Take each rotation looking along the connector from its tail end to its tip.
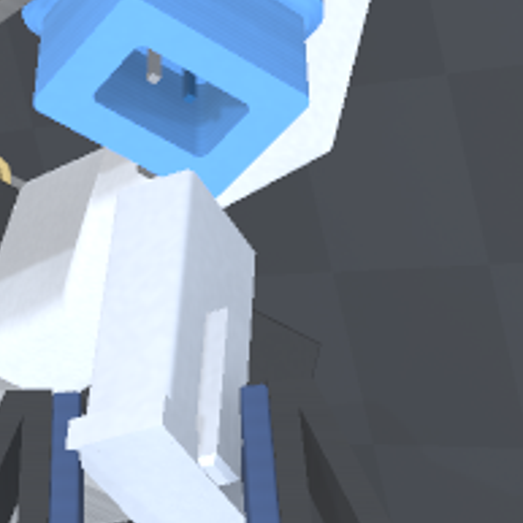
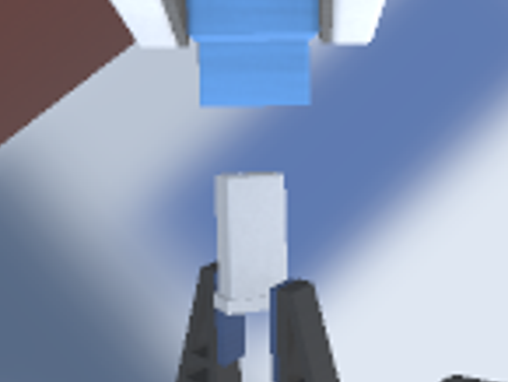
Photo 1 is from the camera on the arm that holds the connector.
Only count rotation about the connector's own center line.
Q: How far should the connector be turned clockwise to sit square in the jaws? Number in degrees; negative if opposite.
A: 28

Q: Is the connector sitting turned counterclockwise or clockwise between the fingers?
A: counterclockwise
